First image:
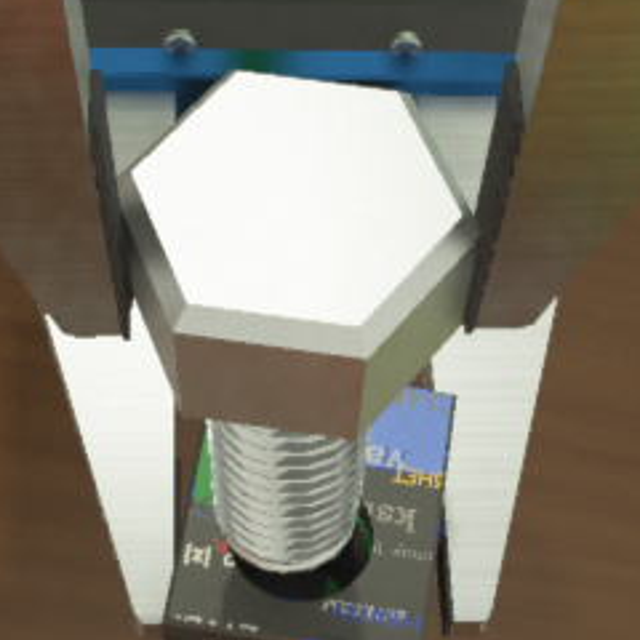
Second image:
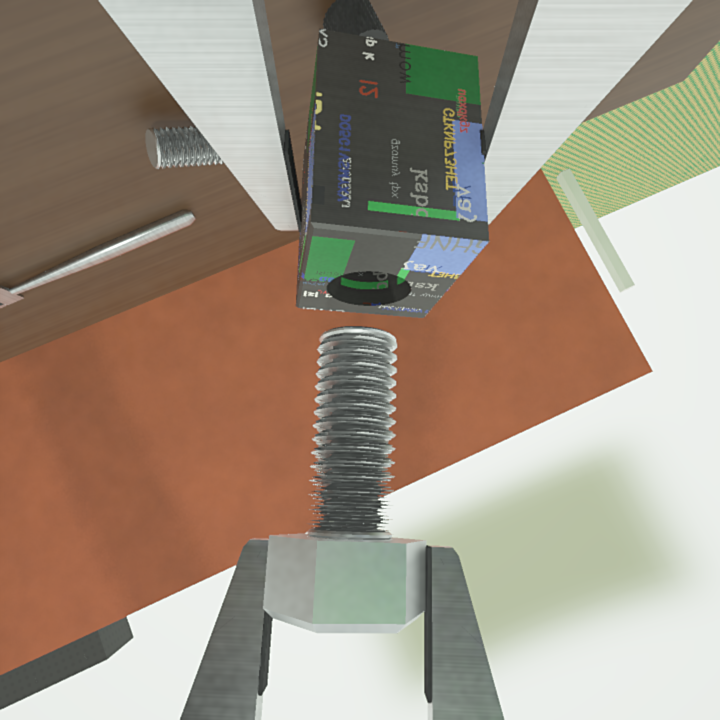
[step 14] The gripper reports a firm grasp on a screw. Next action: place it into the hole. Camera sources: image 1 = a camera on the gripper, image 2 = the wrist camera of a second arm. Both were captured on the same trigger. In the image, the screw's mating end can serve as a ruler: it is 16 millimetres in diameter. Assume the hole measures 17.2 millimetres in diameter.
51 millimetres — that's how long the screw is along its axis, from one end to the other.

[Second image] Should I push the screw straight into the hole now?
Not yet. Move the screw 0.0021 m right and 0.0019 m to the near side. Then guide it straight in.
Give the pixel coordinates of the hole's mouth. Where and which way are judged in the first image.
[300, 534]
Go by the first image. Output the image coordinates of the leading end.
[286, 510]
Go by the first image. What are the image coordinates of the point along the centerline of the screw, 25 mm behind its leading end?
[290, 385]
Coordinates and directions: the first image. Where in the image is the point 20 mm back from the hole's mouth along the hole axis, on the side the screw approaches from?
[309, 448]
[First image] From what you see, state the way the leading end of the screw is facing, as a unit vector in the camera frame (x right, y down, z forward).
[0.00, 0.36, 0.93]
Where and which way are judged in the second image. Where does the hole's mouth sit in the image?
[368, 289]
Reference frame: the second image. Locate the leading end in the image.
[357, 338]
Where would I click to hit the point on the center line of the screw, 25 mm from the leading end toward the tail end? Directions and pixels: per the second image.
[352, 464]
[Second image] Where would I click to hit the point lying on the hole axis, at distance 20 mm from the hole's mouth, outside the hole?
[367, 385]
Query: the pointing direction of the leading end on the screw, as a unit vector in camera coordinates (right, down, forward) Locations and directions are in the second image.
[0.04, -0.96, 0.28]
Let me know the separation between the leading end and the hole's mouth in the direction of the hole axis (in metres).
0.0097
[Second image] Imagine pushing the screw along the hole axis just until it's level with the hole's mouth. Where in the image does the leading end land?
[358, 293]
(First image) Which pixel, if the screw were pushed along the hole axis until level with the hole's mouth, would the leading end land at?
[283, 548]
